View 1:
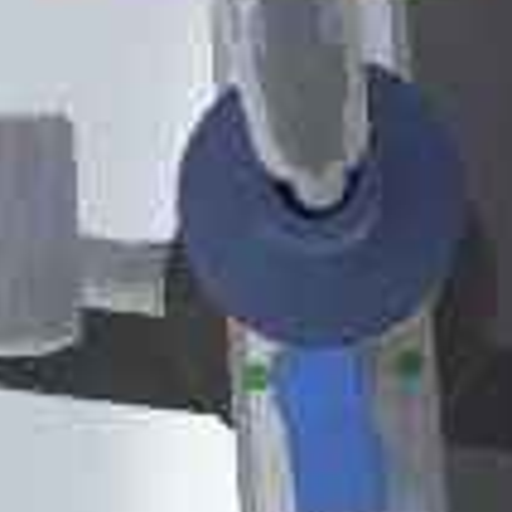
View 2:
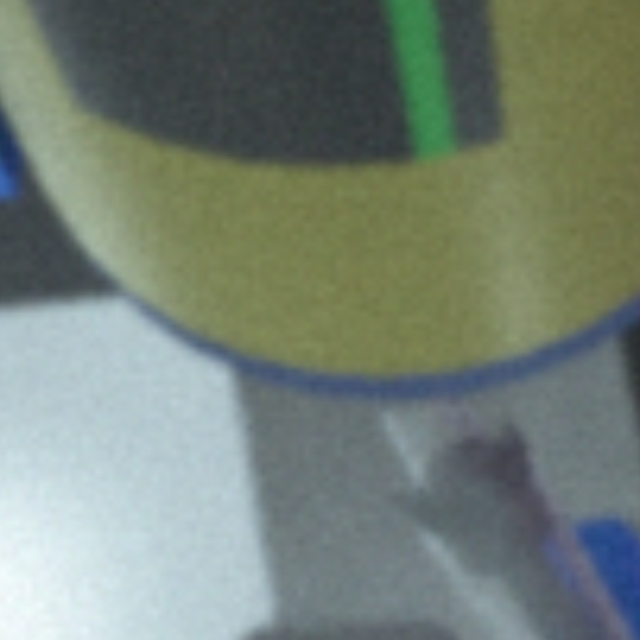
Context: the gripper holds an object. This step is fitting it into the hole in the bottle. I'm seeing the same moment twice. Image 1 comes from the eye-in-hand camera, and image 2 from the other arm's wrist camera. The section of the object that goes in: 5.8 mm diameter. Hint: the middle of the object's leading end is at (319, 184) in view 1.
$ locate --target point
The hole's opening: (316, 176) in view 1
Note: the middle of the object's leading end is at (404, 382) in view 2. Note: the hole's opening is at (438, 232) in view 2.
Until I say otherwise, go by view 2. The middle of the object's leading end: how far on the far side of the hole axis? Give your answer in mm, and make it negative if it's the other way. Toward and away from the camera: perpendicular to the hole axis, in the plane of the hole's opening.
1.7

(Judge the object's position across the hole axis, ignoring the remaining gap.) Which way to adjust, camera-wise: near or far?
Near.

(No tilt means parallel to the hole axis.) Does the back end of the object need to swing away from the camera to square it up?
Yes

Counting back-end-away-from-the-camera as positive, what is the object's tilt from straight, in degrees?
-3 degrees

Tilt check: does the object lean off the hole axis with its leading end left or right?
Left

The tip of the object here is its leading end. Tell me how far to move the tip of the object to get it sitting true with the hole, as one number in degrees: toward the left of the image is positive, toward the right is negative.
-8°

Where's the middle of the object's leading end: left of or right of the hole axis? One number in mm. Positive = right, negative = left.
-3.9

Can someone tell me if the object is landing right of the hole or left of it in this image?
It's landing left of it.

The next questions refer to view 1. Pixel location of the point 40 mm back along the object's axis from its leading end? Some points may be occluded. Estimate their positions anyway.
(292, 26)

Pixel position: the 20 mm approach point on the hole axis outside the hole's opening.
(309, 146)

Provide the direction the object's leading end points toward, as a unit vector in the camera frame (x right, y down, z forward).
[-0.01, 0.34, 0.94]

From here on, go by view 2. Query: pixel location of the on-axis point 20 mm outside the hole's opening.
(464, 374)

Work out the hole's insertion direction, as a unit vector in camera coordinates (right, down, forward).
[0.00, -0.38, -0.93]

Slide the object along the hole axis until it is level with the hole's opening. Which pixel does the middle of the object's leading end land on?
(363, 219)

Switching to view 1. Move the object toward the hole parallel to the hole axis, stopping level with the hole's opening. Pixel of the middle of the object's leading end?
(326, 213)

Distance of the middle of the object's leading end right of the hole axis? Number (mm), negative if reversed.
1.1
